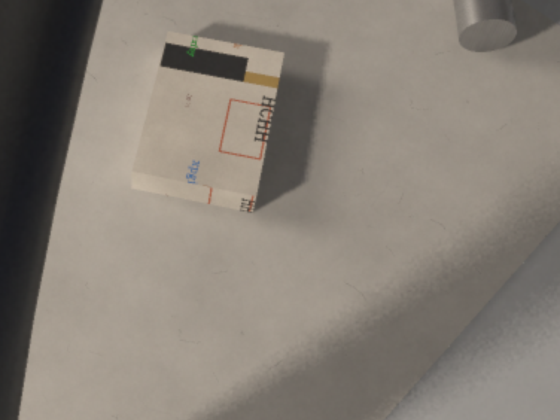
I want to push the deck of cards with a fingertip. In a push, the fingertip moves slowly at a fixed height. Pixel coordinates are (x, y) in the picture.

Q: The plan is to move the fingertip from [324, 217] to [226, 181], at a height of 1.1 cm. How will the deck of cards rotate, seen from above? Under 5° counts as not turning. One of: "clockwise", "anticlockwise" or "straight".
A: clockwise

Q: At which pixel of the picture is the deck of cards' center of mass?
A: [208, 119]

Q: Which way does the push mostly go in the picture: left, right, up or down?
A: left
